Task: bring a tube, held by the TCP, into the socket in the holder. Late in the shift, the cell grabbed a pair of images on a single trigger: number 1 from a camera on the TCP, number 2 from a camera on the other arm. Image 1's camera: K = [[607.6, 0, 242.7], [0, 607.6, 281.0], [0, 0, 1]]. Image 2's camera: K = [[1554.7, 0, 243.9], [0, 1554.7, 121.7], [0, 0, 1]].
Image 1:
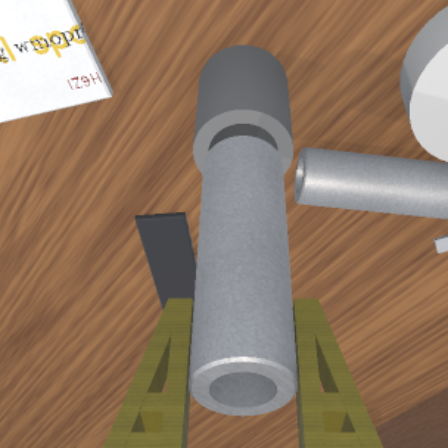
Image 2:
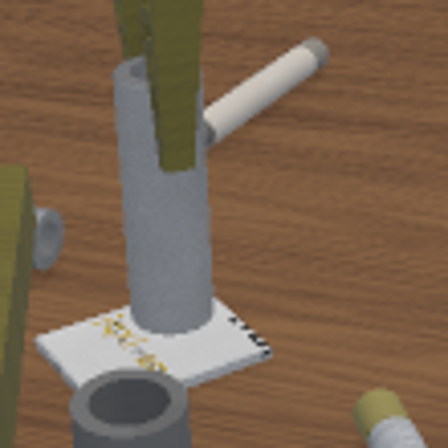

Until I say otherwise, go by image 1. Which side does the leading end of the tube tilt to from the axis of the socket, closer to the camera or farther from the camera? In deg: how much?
0°

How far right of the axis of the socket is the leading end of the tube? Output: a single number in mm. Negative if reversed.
0

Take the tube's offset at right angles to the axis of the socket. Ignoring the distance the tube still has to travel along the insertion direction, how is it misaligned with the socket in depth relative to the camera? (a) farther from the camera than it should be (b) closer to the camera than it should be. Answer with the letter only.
b

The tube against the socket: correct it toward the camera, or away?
away
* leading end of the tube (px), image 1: (243,169)
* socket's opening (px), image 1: (243,153)
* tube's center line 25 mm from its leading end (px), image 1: (243,260)
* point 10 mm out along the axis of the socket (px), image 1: (243,180)
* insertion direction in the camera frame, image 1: [0.00, -0.75, 0.66]
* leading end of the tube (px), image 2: (172,312)
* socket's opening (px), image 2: (129,401)
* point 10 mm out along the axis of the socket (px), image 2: (125,358)
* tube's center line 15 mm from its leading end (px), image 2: (168,244)
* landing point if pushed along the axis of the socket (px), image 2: (177,391)
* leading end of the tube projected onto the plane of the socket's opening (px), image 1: (243,116)
